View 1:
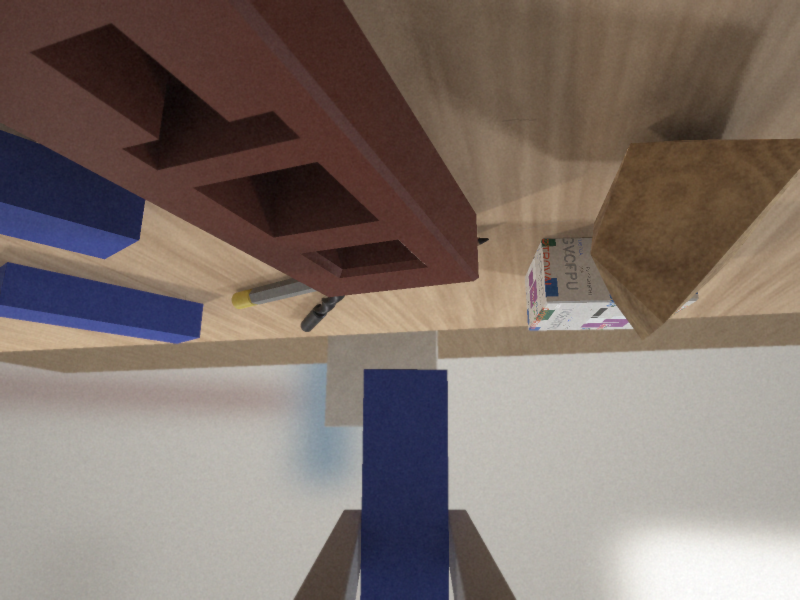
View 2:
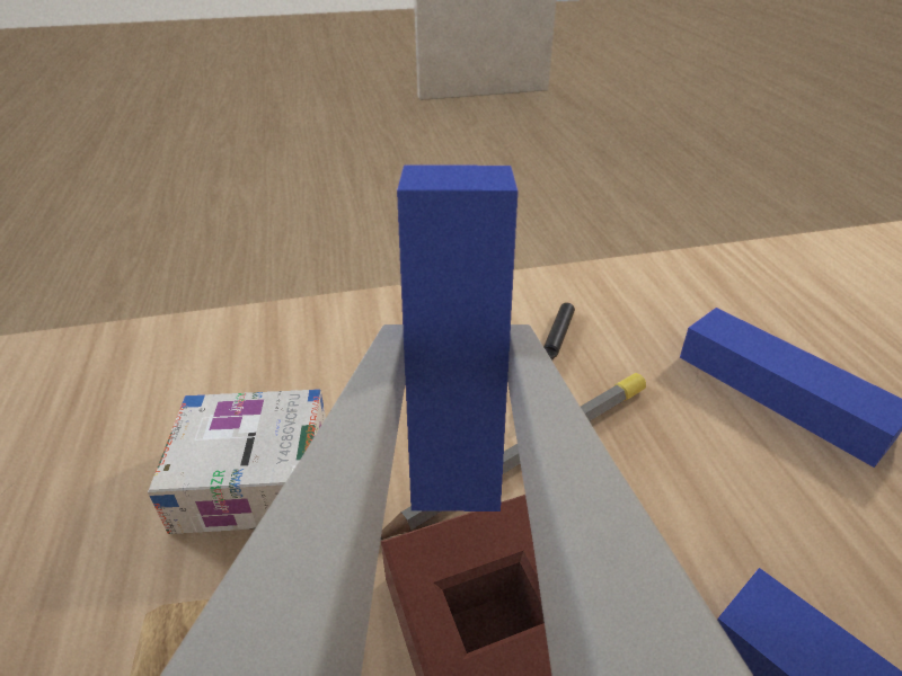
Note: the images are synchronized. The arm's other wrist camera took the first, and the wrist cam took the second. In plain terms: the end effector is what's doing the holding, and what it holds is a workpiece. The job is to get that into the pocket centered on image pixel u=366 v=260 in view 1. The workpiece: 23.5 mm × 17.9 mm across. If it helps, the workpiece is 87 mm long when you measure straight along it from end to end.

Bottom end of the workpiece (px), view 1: [405, 369]
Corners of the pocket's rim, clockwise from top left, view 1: [310, 255], [394, 243], [419, 266], [342, 275]
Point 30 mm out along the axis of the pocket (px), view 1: [363, 367]
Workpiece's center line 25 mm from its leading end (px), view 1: [405, 456]
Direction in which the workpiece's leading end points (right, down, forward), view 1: [0.00, -0.99, 0.15]
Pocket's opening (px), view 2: [495, 601]
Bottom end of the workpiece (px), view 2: [455, 487]
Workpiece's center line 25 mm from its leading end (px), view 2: [456, 414]
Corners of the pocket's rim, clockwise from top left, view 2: [442, 586], [520, 558], [550, 617], [466, 650]
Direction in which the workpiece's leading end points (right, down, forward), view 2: [0.00, 0.87, 0.50]
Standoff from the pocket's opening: 27.7 mm
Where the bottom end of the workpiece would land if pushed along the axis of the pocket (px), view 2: [455, 544]
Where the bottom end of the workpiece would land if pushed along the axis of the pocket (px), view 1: [405, 280]

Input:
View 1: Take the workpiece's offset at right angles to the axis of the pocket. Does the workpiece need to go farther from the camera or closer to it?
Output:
Closer to the camera, by 17.4 mm.

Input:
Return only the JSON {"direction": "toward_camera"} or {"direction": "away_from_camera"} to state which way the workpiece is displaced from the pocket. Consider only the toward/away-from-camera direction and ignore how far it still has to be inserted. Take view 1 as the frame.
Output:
{"direction": "away_from_camera"}

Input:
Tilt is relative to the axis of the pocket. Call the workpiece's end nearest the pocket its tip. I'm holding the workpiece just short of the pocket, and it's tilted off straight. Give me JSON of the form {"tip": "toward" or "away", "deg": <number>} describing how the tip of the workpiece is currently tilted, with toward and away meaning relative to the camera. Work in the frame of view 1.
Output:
{"tip": "toward", "deg": 8}

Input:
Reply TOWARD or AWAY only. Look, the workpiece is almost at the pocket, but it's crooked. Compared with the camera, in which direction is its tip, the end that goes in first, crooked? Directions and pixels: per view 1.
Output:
TOWARD

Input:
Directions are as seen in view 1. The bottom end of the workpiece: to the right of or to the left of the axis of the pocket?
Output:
Right

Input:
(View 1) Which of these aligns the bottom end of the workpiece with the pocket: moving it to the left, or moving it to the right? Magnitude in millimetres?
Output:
11.6 mm left

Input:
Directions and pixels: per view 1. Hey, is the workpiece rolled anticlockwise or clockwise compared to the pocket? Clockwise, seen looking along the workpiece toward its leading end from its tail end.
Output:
Clockwise

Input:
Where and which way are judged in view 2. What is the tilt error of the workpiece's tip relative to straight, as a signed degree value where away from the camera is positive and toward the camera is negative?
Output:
-8°

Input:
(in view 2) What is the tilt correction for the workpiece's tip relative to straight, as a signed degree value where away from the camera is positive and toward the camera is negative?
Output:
+8°
